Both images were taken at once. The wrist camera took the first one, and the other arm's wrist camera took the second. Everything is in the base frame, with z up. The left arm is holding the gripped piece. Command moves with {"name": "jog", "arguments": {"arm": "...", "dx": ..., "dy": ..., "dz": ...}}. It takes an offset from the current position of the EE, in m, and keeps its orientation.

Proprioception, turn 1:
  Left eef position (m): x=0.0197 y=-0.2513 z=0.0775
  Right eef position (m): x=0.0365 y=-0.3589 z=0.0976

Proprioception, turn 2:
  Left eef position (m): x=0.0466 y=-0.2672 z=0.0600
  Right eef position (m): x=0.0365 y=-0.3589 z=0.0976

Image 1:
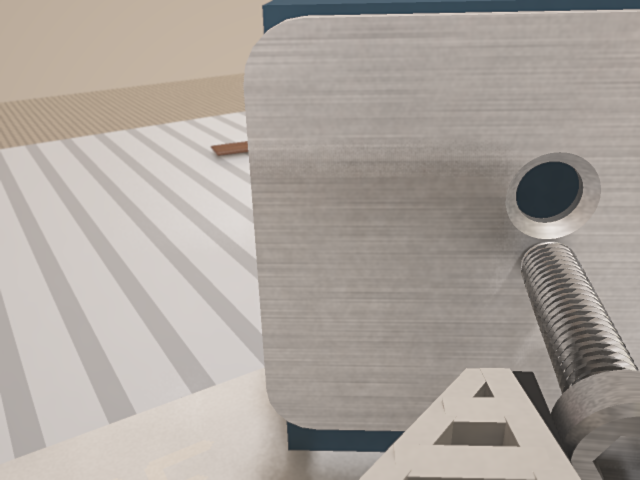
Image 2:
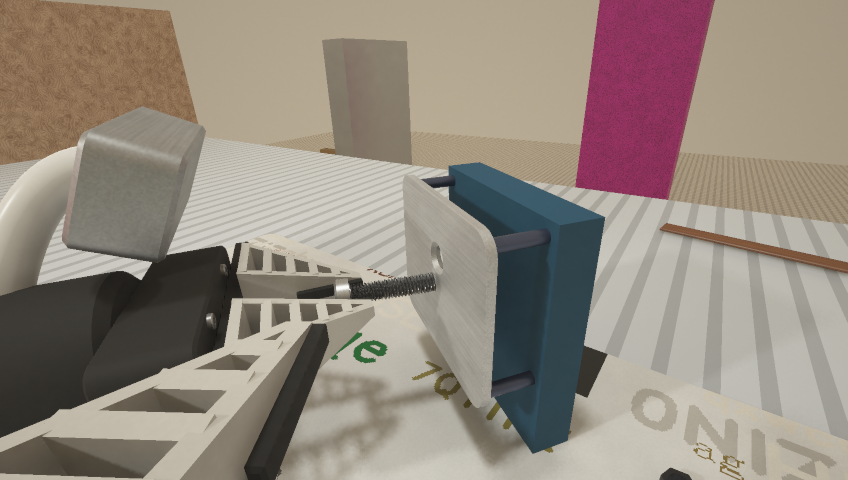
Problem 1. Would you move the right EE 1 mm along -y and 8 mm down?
{"name": "jog", "arguments": {"arm": "right", "dx": 0.0000, "dy": -0.0010, "dz": -0.0080}}

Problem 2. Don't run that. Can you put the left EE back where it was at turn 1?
{"name": "jog", "arguments": {"arm": "left", "dx": -0.0269, "dy": 0.0159, "dz": 0.0175}}
